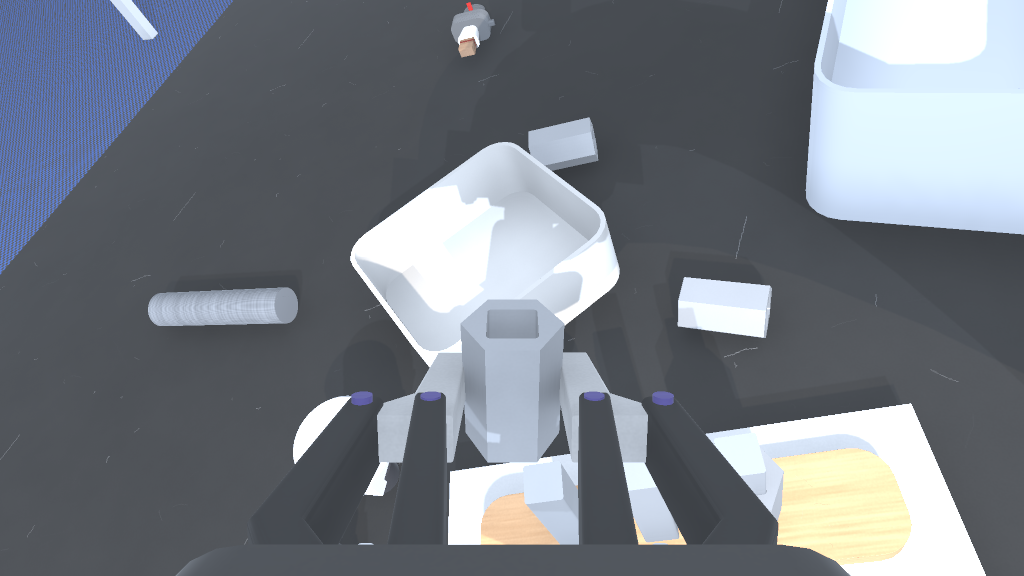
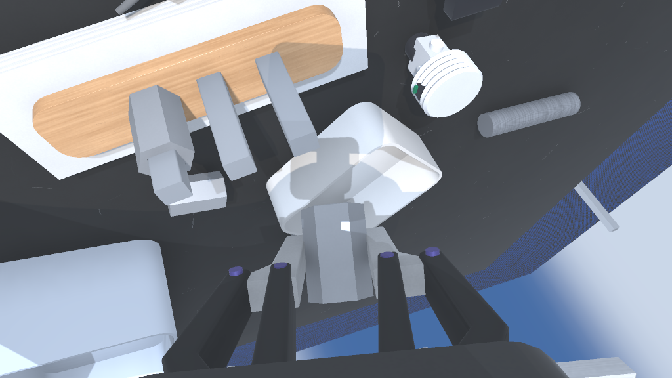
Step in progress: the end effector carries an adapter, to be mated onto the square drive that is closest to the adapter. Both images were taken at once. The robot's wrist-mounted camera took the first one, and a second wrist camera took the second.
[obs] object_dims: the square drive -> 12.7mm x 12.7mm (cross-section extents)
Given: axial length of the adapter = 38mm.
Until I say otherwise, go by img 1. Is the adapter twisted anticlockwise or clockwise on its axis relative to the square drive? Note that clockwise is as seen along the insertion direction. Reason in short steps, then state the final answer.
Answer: Across its leading end, its midline runs from (468, 433) to (556, 433)
Matched to the square drive, that would run from (468, 432) to (556, 434)
So it's rolled about 2° anticlockwise
Answer: Anticlockwise

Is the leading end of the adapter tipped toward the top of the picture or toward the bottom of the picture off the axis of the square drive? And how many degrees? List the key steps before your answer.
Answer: Leading end at (512, 433)
30 mm back along its center line: (512, 347)
If it were straight, that would be at (477, 384)
The difference has a component of 38.8 px toward the top of the picture
At about 3.42 px/mm, that's 38.8 / 3.42 = 11.3 mm
Its tail end leans asin(11.3 / 30) = 22° that way, so its leading end points toward the bottom of the picture
Answer: Down, 22°

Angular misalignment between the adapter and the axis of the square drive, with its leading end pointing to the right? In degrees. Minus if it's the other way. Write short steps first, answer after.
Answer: Leading end at (512, 433)
30 mm back along its center line: (512, 347)
If it were straight, that would be at (477, 384)
The difference has a component of 30.5 px to the right
At about 3.77 px/mm, that's 30.5 / 3.77 = 8.1 mm
Its tail end leans asin(8.1 / 30) = 16° that way, so its leading end points to the left
Answer: -16

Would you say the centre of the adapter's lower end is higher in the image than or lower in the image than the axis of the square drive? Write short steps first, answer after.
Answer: Leading end at (512, 433), square drive at (542, 482)
Gap along the axis ≈ 33.5 mm
Pushed straight on, it lands at (542, 475)
Its miss has a component of 7.0 px toward the top of the picture
Scale that way ≈ 3.03 px/mm
Offset = 7.0 / 3.03 = 2.3 mm
Answer: Higher
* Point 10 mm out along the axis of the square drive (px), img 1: (534, 471)
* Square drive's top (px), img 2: (304, 144)
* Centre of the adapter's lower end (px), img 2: (331, 206)
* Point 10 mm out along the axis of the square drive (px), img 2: (312, 161)
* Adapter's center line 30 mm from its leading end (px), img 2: (339, 279)
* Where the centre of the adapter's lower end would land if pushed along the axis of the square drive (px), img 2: (305, 147)
